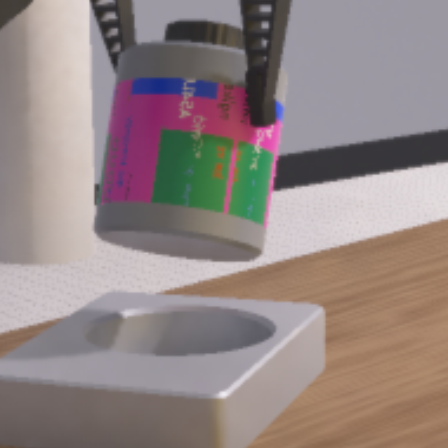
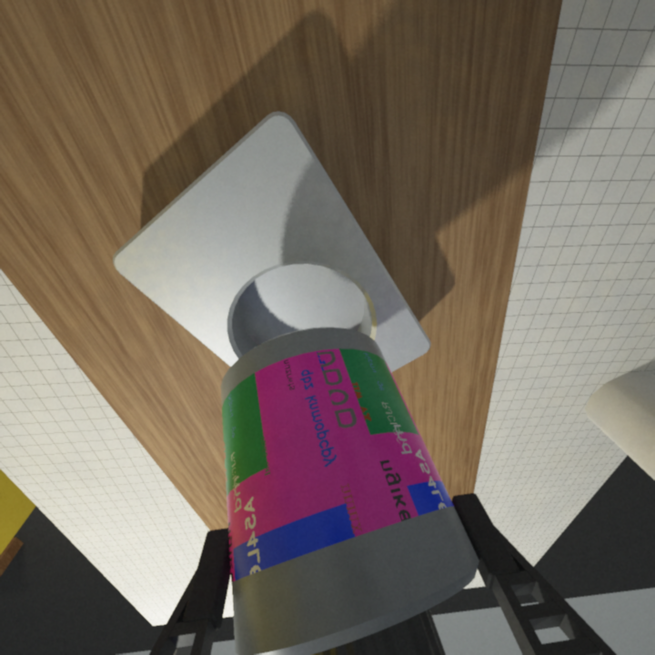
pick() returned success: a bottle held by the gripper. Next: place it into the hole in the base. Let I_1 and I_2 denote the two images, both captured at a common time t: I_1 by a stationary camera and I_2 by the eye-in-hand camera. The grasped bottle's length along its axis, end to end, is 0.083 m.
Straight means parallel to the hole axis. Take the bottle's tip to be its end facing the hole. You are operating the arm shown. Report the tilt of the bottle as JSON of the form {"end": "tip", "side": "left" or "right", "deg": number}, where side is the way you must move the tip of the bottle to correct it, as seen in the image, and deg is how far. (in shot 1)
{"end": "tip", "side": "right", "deg": 9}
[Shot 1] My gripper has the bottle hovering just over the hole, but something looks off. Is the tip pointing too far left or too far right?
Too far left.
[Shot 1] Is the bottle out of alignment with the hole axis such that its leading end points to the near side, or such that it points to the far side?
near side
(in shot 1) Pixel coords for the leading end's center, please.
[176, 247]
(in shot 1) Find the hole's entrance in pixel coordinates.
[177, 329]
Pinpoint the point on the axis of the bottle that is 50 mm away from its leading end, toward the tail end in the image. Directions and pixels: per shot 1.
[195, 116]
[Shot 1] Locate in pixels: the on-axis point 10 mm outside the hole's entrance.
[177, 303]
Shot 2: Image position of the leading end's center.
[304, 375]
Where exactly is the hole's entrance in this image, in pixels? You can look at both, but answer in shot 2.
[303, 332]
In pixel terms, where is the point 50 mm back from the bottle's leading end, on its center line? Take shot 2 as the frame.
[341, 518]
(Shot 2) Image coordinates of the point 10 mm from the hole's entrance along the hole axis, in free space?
[304, 344]
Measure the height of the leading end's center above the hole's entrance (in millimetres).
31.8 mm
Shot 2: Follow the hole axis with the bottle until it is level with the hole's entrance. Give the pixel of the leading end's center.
[303, 333]
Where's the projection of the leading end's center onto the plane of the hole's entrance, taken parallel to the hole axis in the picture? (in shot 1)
[178, 329]
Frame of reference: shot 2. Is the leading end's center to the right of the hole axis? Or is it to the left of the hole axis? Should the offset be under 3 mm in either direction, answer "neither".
neither
